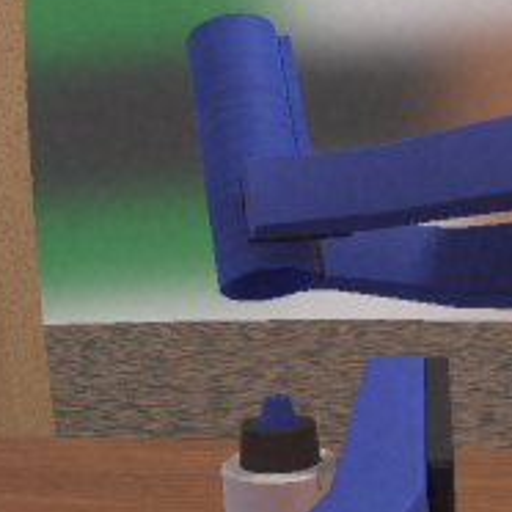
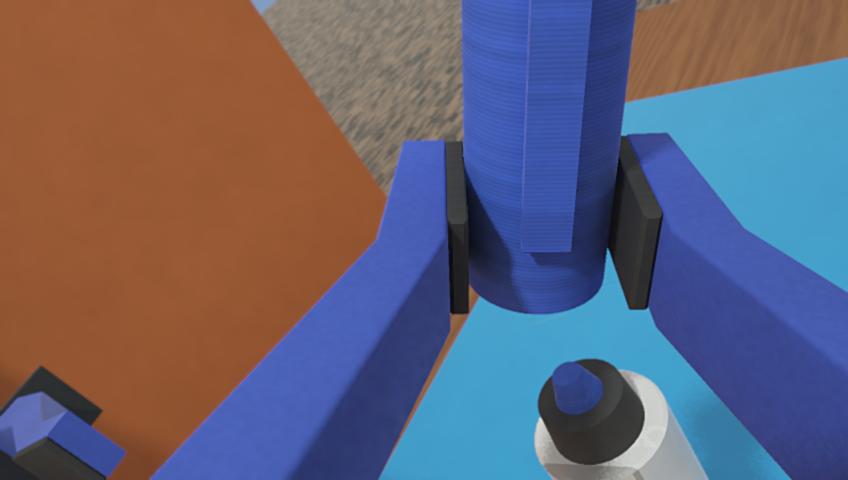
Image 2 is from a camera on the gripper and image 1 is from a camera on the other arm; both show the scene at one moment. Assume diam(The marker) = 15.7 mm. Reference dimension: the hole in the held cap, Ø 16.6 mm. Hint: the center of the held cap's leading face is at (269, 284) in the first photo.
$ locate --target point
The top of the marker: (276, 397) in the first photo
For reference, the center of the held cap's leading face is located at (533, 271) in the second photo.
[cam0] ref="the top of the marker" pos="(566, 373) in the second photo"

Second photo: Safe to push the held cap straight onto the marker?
No. Tilt the held cap's tail end 26° left and 7° farther from the camera, pivoting on its leading end. Move the held cap 4 mm left and 2 mm farther from the camera. Then slide it straight on.
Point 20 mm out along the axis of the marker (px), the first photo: (270, 290)
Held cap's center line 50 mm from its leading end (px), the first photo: (234, 59)
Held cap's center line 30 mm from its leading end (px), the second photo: (544, 60)
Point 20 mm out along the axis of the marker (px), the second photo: (509, 283)
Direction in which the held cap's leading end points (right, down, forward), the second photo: [0.04, 0.83, 0.56]
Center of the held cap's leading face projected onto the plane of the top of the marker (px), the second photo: (591, 367)
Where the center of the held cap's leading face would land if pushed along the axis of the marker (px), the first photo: (275, 392)
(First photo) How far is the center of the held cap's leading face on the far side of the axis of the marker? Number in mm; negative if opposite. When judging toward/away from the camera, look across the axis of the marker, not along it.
4
